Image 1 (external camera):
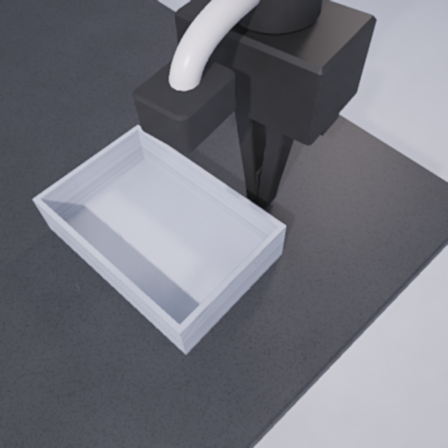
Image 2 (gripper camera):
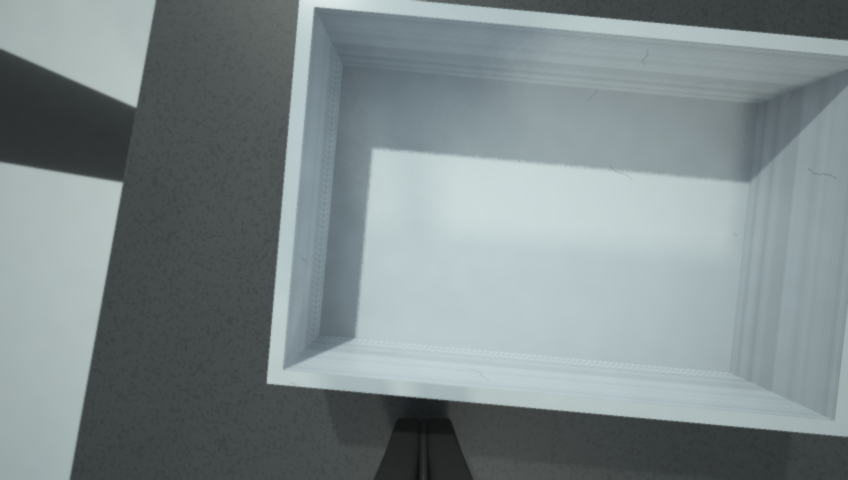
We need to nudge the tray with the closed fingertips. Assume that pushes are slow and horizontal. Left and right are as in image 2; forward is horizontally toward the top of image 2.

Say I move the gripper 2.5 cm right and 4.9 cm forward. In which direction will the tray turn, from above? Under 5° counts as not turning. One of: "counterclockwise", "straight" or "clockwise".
straight

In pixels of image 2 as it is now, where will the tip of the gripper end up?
(494, 304)

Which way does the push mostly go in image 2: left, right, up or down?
up

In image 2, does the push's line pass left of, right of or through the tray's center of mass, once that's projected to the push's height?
Through it

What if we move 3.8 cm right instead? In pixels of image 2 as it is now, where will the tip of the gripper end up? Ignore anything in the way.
(531, 441)

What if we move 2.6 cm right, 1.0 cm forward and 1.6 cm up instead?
(505, 435)

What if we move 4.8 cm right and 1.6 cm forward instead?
(559, 397)
